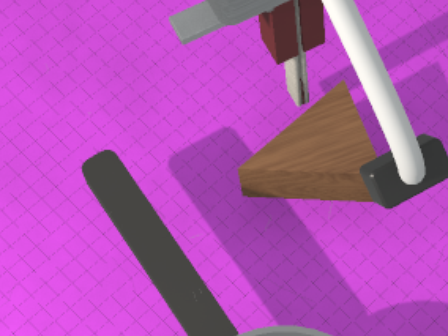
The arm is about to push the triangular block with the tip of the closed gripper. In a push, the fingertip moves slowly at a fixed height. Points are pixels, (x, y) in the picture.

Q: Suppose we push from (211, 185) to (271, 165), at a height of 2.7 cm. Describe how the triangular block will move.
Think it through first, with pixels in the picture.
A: In the picture, it goes mostly right.
The center of mass is at (323, 154). Projected to the push's height, it's at (322, 148).
The push's line passes through the center of mass.
Pushing right, through the center of mass, slides it with almost no turn.
Answer: It slides along with almost no turn.
